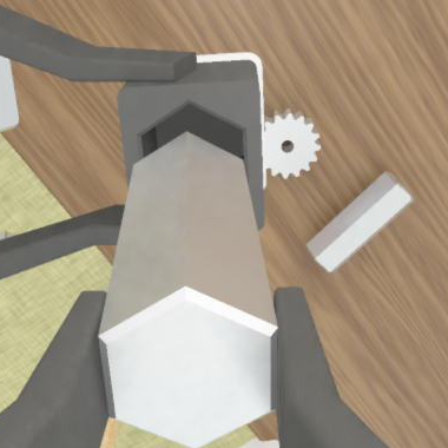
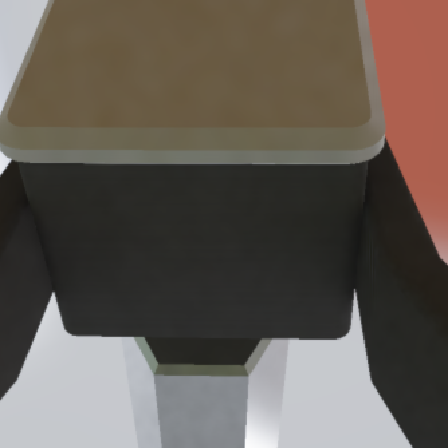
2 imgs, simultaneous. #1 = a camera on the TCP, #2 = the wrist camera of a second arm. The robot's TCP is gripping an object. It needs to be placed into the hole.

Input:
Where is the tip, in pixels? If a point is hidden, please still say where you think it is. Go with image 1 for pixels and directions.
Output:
(189, 189)
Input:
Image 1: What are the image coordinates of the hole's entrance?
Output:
(193, 162)
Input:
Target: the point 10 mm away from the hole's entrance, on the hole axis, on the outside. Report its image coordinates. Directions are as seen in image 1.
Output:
(191, 174)
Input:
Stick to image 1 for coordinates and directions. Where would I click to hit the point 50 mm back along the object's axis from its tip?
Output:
(190, 294)
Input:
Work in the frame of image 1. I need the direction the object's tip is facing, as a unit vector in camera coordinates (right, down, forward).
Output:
[-0.03, -0.47, 0.88]
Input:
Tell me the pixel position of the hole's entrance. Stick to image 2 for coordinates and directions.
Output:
(212, 238)
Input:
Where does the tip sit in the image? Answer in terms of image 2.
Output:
(204, 301)
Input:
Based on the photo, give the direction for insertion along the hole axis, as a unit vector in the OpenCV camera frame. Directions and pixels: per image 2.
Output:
[-0.03, -0.77, -0.63]
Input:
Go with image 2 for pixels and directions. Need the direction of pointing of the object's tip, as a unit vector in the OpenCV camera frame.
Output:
[0.02, -0.73, -0.68]
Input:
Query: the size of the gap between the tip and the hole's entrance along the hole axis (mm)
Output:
15.1 mm
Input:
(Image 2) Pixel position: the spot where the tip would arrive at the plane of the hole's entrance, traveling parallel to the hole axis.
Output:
(198, 239)
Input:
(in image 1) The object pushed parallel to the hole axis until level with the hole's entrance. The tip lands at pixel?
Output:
(193, 170)
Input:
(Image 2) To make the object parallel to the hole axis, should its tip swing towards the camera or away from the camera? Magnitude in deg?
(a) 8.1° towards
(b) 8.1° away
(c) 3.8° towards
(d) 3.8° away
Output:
d
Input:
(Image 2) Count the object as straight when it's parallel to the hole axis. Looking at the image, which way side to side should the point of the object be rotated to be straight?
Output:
Left
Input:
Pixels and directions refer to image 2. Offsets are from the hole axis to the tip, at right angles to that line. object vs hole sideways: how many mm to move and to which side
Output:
2.1 mm, right
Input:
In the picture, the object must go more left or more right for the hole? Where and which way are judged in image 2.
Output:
More right
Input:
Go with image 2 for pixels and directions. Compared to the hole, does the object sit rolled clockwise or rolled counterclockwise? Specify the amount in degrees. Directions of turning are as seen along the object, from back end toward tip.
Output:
clockwise, 1.6°
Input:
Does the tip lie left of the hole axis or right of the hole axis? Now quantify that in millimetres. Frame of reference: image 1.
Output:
right, 0.4 mm
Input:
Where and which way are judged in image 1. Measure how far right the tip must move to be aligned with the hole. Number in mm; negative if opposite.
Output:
-0.4
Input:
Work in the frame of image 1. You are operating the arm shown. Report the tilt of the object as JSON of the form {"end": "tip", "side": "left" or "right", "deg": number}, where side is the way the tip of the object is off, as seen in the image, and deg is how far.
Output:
{"end": "tip", "side": "left", "deg": 4.1}
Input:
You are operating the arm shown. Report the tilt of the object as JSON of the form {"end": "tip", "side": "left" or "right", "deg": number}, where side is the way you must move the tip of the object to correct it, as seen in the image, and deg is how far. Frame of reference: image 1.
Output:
{"end": "tip", "side": "right", "deg": 4.1}
